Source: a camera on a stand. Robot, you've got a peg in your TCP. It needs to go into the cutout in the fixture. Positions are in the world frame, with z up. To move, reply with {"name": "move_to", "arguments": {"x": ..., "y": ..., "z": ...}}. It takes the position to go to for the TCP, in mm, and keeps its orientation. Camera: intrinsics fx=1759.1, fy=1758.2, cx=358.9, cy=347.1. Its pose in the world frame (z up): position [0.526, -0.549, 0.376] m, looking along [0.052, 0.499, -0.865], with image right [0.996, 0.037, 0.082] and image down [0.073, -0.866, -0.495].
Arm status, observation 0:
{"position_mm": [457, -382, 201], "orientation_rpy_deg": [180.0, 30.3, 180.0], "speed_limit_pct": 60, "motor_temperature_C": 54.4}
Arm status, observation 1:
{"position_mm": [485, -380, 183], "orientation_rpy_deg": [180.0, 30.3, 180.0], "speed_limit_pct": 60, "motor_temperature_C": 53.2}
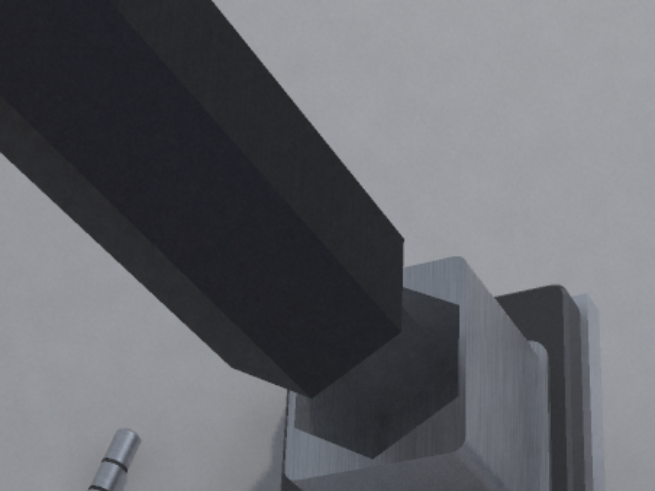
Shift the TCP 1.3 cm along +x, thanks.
{"name": "move_to", "arguments": {"x": 498, "y": -380, "z": 183}}

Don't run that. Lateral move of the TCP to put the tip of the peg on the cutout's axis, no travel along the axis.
{"name": "move_to", "arguments": {"x": 485, "y": -380, "z": 183}}
